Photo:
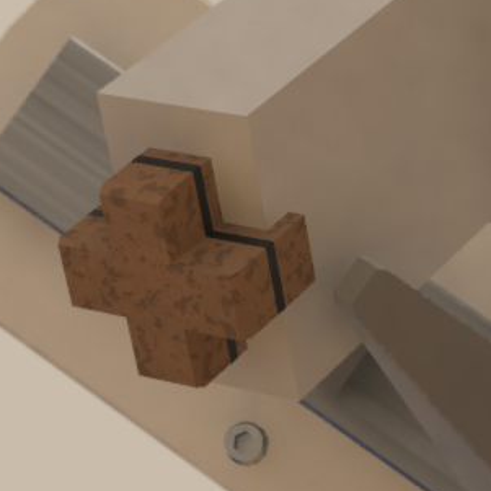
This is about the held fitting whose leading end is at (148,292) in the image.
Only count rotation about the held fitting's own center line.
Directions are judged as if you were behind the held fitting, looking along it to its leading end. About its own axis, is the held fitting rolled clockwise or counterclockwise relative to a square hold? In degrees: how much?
26 degrees clockwise
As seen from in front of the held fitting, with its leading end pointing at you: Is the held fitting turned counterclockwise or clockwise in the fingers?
counterclockwise
